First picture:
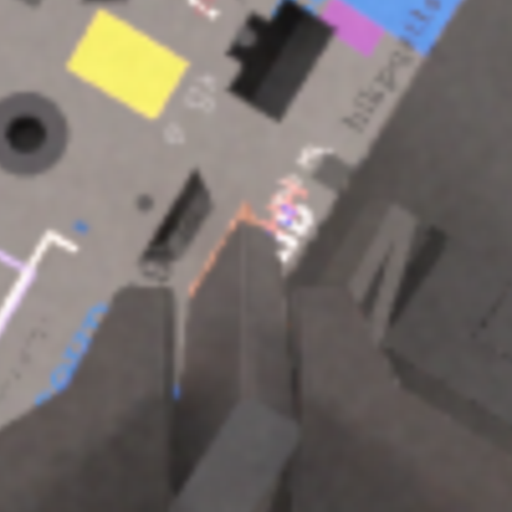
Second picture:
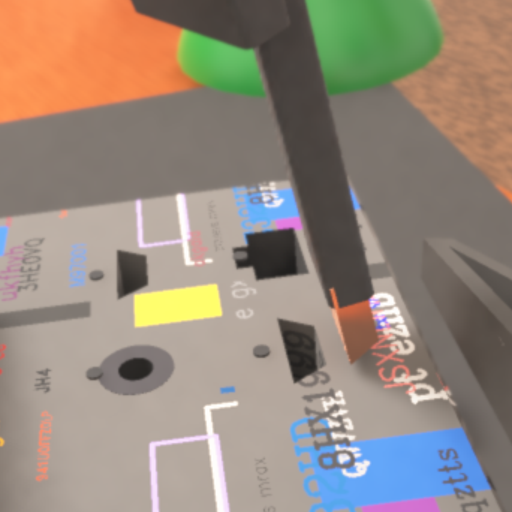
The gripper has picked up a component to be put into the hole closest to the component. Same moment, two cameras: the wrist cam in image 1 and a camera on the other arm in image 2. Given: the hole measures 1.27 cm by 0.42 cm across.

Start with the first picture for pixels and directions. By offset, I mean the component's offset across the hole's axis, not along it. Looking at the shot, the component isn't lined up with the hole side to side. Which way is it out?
Right

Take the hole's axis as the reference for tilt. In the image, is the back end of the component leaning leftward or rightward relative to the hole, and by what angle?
Leftward, 12°

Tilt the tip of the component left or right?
Left

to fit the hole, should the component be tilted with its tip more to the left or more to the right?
left

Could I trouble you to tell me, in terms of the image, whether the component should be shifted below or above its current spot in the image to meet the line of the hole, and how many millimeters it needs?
Above, 3.2 mm

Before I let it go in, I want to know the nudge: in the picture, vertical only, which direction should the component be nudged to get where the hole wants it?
Up

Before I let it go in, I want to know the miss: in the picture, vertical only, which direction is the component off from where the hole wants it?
Down
